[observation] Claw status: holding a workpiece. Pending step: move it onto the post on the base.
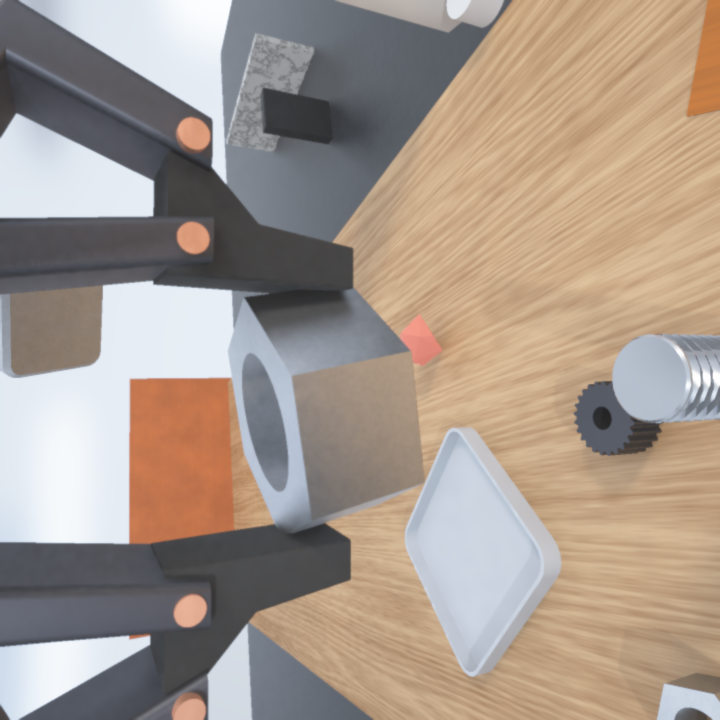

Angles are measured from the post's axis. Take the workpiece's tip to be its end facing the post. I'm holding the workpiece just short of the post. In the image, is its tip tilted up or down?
Up
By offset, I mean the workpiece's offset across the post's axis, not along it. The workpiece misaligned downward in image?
Yes
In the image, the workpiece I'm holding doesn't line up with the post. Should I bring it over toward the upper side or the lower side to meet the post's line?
upper
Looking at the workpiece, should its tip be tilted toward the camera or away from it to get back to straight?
toward
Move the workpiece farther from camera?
Yes
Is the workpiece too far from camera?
No
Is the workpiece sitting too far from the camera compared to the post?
No
